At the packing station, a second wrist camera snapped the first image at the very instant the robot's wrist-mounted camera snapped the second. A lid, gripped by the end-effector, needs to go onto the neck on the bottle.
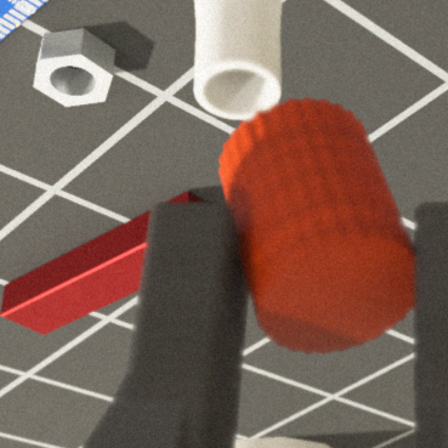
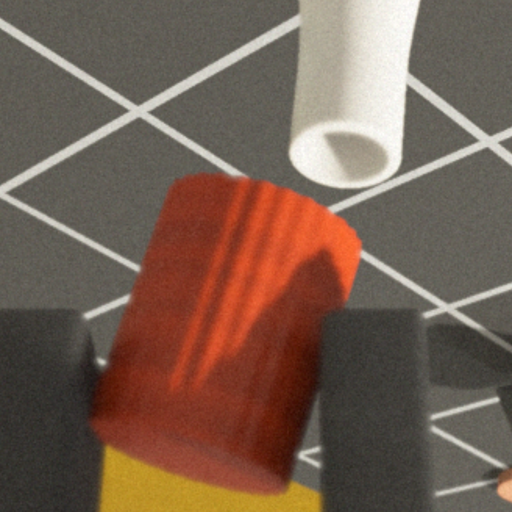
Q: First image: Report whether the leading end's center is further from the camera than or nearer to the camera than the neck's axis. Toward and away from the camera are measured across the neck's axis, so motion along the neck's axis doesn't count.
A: further

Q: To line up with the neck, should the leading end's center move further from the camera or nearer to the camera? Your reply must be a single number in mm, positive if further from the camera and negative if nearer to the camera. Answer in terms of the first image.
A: -1.5

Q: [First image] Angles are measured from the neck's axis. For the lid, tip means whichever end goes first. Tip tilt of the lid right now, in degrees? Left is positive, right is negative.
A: +11°

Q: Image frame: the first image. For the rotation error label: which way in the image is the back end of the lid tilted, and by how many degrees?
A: Right, 11°

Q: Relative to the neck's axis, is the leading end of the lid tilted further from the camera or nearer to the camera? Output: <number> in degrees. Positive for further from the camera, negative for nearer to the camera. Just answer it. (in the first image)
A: +10

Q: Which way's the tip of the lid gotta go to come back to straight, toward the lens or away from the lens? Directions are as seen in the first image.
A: Toward
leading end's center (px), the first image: (295,157)
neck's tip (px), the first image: (238,92)
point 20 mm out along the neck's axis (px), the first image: (237,226)
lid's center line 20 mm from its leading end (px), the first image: (335,280)
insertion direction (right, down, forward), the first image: [-0.09, -0.81, 0.58]
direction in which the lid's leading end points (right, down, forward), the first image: [-0.29, -0.68, 0.67]
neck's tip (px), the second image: (344,157)
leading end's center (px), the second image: (264,222)
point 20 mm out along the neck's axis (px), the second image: (327,346)
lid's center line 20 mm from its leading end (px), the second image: (195,430)
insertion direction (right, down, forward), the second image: [0.09, -0.88, 0.47]
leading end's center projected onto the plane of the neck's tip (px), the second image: (274,139)
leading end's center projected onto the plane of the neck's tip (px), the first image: (293,100)

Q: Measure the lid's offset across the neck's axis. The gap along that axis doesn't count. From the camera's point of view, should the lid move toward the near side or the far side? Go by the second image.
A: Toward the far side.

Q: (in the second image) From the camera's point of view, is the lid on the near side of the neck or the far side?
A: The near side.
